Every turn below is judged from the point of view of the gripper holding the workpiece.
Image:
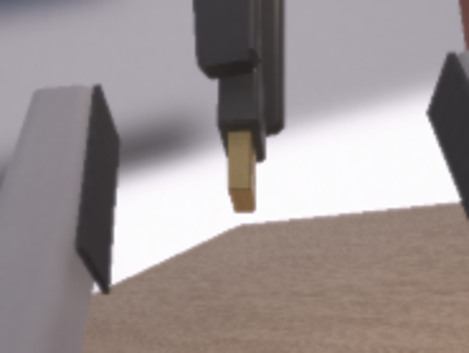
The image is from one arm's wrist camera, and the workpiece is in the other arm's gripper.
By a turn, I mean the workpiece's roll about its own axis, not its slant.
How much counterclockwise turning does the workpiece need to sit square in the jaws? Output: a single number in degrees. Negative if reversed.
-9
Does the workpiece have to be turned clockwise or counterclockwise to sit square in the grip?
clockwise
